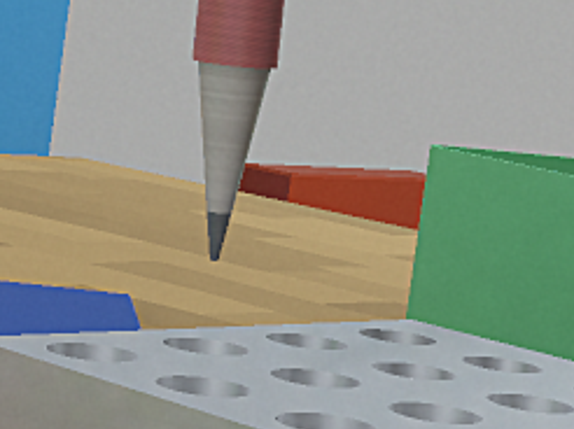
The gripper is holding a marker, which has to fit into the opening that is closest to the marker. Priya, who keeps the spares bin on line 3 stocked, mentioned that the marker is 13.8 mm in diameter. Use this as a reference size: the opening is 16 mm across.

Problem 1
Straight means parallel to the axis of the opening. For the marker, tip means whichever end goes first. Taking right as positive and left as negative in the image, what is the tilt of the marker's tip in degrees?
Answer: 2°
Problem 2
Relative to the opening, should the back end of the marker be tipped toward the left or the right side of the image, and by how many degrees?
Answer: Toward the right side, 2 degrees
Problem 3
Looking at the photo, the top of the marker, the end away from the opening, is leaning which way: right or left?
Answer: left
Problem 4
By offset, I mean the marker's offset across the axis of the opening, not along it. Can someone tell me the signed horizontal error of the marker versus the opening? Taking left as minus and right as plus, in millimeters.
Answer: -1.2 mm
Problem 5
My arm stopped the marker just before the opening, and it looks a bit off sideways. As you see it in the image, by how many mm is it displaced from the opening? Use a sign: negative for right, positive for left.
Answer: +1.2 mm
